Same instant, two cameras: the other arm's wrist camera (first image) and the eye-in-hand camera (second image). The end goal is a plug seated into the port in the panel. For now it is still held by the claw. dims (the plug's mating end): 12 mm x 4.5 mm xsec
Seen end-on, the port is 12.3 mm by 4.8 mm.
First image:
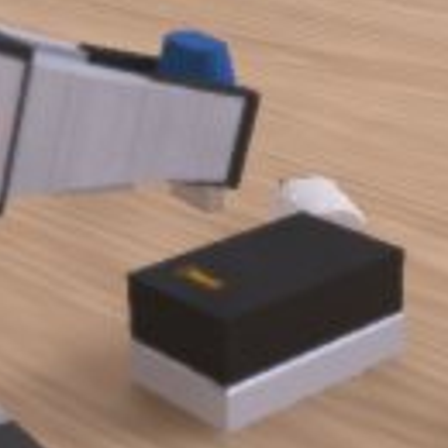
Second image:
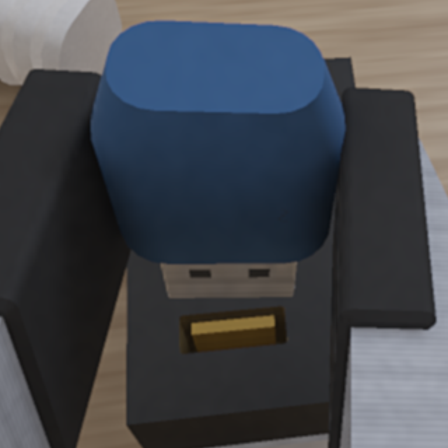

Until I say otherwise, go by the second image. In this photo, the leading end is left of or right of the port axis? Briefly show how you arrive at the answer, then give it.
Leading end at (232, 277), port at (233, 329)
Gap along the axis ≈ 16.7 mm
Pushed straight in, it lands at (242, 337)
Its miss has a component of 7.8 px right
Scale that way ≈ 8.75 px/mm
Offset = 7.8 / 8.75 = 0.9 mm
Answer: Right

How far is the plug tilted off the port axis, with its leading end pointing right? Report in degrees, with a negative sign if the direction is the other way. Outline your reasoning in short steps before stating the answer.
Leading end at (232, 277)
30 mm back along its center line: (218, 86)
If it were straight, that would be at (199, 87)
The difference has a component of 19.4 px right
At about 15.3 px/mm, that's 19.4 / 15.3 = 1.3 mm
Its upper end leans asin(1.3 / 30) = 2° that way, so its leading end points left
Answer: -2

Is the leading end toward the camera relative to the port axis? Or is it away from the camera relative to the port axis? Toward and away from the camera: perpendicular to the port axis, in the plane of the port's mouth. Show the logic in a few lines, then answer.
The second image: leading end at (232, 277), port at (233, 329)
The first image: leading end at (197, 202), port at (201, 277)
Let g be the gap along the axis, d the offset away from the second image's camera, and s the offset to the right in the second image
s ≈ 0.9 mm
In the second image it looks 5.0 mm out along the axis: 0.37 g + 0.93 d - 0.01 s = 5.0
In the first image it looks 14.6 mm out along the axis: 0.91 g + 0.29 d - 0.29 s = 14.6
Solving: g = 16.7 mm, d = -1.3 mm
Answer: Toward

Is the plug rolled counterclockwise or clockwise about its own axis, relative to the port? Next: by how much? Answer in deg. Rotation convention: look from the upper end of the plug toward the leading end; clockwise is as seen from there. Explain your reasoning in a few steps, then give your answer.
Across its leading end, its midline runs from (169, 277) to (293, 277)
Matched to the port, that would run from (169, 281) to (293, 273)
So it's rolled about 4° clockwise
Answer: 4° clockwise

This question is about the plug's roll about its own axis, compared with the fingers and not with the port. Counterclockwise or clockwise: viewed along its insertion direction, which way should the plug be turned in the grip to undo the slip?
It should be turned clockwise in the grip.
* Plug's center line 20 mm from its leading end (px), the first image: (196, 103)
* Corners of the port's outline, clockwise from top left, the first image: (172, 271), (191, 264), (230, 282), (212, 289)
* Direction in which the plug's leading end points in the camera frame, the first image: [-0.01, 0.88, 0.48]
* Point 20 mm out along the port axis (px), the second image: (218, 253)
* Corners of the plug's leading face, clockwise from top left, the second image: (170, 257), (293, 256), (293, 297), (168, 299)
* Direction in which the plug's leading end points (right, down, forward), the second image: [-0.14, 0.48, 0.87]
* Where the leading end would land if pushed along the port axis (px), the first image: (200, 280)
